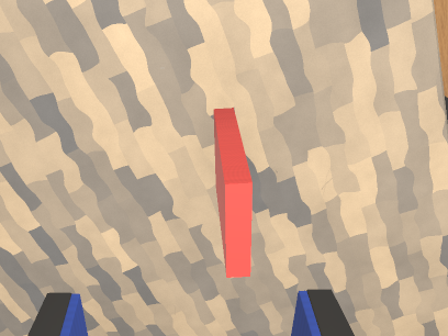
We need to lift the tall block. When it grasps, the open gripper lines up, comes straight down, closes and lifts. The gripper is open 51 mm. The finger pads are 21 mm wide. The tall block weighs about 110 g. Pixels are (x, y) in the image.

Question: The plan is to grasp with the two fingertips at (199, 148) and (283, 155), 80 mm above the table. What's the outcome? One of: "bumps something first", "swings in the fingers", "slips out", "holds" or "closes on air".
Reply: holds
